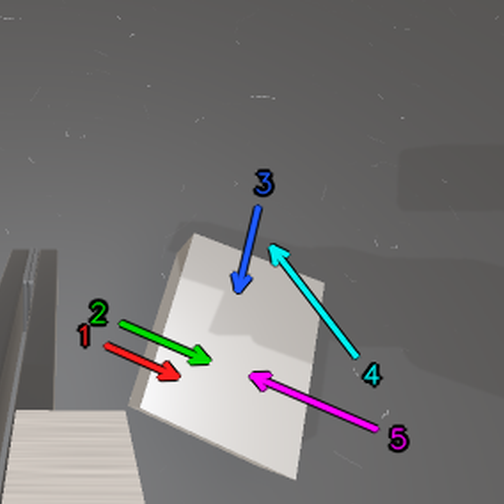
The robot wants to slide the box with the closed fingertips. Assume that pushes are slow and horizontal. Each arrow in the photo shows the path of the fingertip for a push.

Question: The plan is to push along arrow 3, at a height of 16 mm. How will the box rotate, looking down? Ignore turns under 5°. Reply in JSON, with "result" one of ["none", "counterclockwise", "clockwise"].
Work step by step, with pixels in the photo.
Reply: The push goes from [258, 207] to [238, 290].
In the photo, it goes mostly down.
The center of mass is at [225, 345].
The push's line passes through the center of mass.
Pushing down, through the center of mass, slides it with almost no turn.
Answer: {"result": "none"}
